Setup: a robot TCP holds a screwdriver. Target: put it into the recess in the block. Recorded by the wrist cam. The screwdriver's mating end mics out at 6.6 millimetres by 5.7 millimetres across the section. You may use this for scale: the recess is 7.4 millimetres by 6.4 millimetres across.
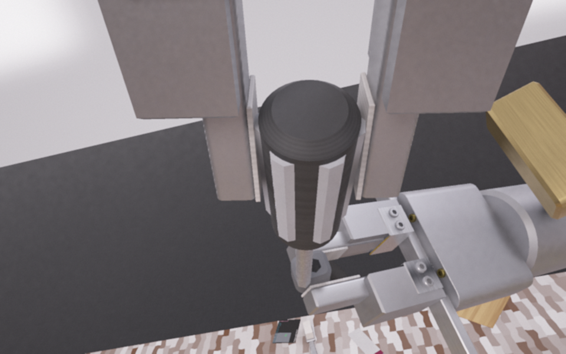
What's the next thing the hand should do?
Shift the screwdriver 4 mm to the right and 9 mm further from the camera. Then push it straight in.
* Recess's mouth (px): (313, 265)
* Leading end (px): (303, 281)
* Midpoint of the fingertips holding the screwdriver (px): (307, 182)
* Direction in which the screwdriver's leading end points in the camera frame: [0.03, 0.51, 0.86]
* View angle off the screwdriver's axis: 16 degrees
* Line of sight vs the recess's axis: 18 degrees
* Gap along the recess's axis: 2 mm
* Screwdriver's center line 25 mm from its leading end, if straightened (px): (304, 264)
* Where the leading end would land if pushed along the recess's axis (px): (303, 282)
